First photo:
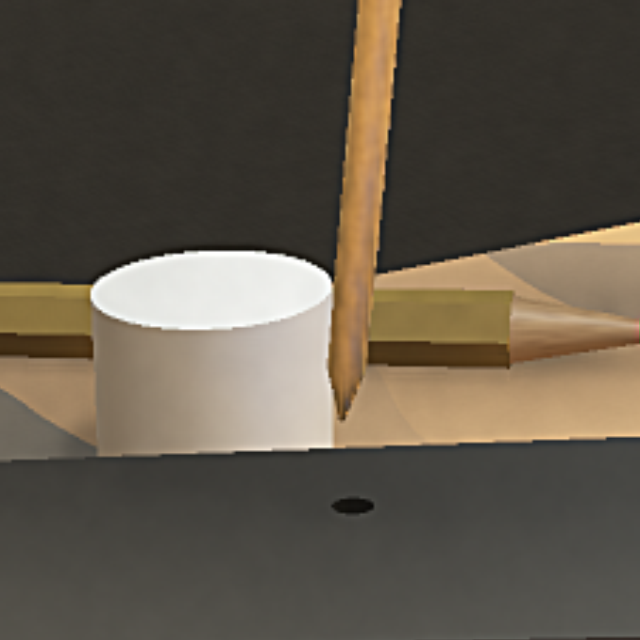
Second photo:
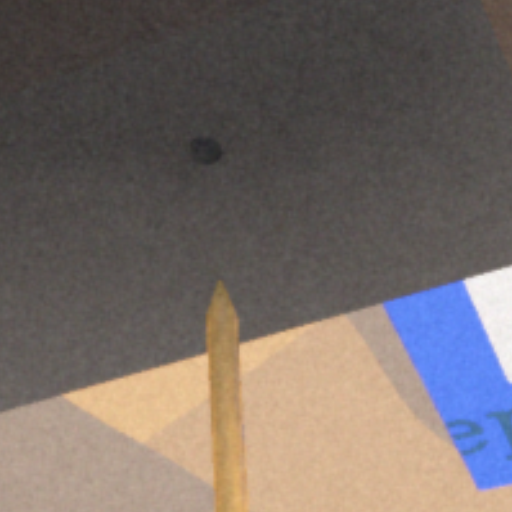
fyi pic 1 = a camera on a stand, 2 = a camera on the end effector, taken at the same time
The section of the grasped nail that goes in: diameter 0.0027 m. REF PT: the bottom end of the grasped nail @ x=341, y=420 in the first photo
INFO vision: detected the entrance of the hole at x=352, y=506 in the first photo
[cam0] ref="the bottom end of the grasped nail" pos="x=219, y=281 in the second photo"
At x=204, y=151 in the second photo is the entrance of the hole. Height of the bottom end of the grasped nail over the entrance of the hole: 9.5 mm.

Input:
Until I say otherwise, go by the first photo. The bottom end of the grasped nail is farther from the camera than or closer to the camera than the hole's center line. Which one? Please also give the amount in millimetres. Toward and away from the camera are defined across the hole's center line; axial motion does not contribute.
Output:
6.3 mm closer
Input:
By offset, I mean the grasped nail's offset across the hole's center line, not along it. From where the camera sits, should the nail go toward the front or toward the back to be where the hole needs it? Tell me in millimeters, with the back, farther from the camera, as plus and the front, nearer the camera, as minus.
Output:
+6.3 mm
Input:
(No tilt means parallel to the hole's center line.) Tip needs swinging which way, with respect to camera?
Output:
Toward the camera.
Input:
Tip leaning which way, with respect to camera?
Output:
Away from the camera.
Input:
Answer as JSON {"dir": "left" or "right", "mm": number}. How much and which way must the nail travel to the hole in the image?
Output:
{"dir": "right", "mm": 0.7}
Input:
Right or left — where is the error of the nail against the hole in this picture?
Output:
Left
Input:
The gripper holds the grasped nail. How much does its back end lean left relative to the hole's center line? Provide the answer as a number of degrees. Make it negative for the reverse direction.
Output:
-4.8
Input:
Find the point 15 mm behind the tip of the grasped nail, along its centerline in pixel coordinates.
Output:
x=359, y=225
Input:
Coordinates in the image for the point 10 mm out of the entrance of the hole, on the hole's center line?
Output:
x=352, y=382
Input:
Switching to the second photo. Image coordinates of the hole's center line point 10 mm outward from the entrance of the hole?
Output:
x=197, y=233
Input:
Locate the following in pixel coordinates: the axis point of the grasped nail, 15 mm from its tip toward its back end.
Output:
x=227, y=416
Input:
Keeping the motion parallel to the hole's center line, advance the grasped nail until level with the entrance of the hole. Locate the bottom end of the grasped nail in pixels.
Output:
x=226, y=204
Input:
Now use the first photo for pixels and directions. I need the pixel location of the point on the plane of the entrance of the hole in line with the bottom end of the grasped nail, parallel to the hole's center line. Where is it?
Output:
x=342, y=540
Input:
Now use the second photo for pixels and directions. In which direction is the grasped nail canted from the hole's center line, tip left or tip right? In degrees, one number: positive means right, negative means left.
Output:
-5.7
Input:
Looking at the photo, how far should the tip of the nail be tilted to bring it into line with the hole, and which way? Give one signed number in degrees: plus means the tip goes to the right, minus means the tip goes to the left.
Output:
5.7°
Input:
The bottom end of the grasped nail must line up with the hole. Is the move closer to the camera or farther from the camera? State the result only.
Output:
Closer
